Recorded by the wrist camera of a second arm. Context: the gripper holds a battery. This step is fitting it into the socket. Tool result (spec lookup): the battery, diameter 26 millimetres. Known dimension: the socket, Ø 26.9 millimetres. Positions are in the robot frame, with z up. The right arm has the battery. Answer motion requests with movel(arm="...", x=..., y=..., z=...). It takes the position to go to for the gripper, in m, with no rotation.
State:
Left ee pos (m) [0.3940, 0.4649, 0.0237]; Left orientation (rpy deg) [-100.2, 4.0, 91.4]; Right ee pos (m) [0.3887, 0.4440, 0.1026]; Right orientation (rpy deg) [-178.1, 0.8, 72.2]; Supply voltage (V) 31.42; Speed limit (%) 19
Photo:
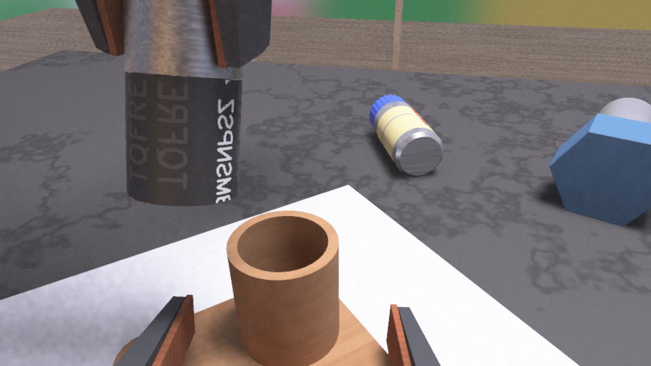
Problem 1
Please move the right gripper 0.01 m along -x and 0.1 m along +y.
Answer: movel(arm="right", x=0.3787, y=0.5440, z=0.1026)
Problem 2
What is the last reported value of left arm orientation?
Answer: [-100.2, 4.0, 91.4]
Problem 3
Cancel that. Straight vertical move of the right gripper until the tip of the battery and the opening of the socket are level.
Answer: movel(arm="right", x=0.3887, y=0.4440, z=0.0771)
